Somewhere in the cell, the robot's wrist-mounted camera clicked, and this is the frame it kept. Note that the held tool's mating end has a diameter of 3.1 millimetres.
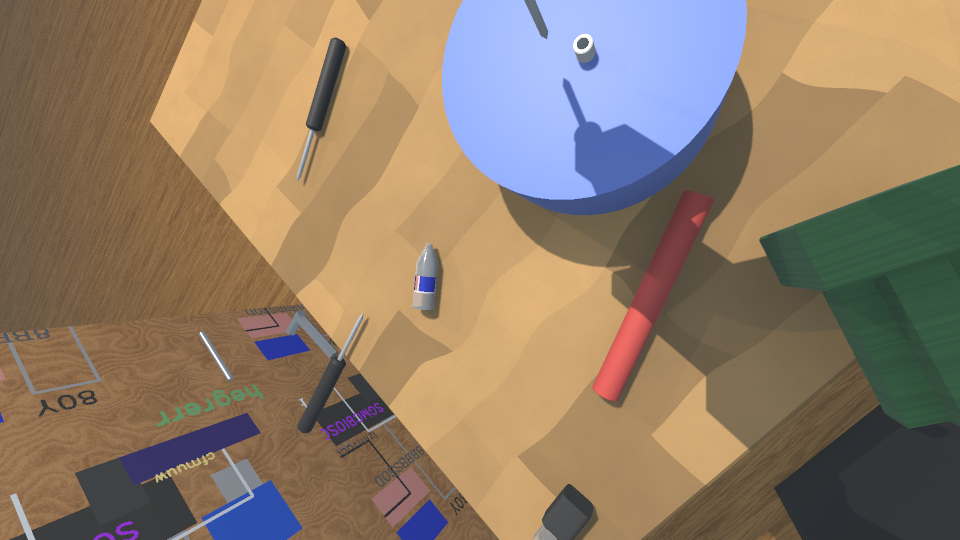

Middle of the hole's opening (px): [582, 43]
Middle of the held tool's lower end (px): [546, 38]
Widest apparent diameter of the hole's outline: 13 px
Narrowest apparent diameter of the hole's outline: 11 px
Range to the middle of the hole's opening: 18.4 cm
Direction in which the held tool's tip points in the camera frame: [0.36, -0.09, 0.93]
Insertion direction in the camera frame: [0.40, 0.00, 0.91]
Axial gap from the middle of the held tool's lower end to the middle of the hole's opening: 9.3 mm
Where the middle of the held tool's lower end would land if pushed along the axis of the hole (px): [552, 50]

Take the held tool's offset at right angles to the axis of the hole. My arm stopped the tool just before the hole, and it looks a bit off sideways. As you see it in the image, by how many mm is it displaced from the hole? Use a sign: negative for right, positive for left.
+11.4 mm

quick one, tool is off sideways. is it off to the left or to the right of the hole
to the left

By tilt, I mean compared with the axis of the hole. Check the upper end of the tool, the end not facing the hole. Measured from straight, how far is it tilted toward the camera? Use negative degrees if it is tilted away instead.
6°

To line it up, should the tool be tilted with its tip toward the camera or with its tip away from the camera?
Tilt it 6° with its tip toward the camera.
